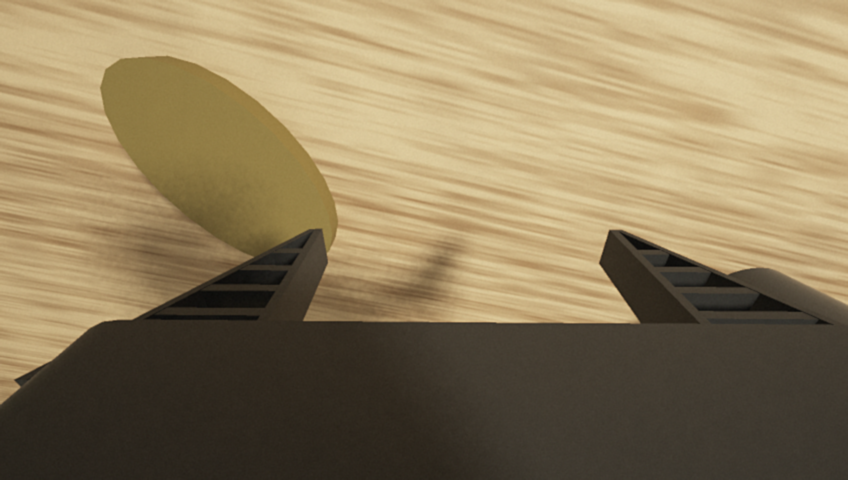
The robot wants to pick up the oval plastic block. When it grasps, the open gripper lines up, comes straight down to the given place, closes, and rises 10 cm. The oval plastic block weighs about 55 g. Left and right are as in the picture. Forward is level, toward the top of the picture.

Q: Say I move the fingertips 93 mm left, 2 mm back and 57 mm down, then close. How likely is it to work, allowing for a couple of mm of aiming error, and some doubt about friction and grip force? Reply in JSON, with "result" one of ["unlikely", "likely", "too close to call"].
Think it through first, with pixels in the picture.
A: Open fingertips: [156, 182] and [340, 182]
Their height above the table: 4 mm
Way in: clear.
The fingers overlap it by 9 mm from their tips.
Width at the pads: 73 mm
Once gripped, the pads press on it about 20° from head-on.
Weight: about 55 g
Center of mass: [235, 173], 5 mm horizontally from the middle of where it's gripped
The pads can hold that.
Answer: {"result": "likely"}

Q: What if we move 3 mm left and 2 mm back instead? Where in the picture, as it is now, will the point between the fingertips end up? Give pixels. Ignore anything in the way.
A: [453, 251]

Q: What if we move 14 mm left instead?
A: [416, 246]

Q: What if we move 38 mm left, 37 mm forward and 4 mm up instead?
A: [316, 122]

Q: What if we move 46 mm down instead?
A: [454, 188]
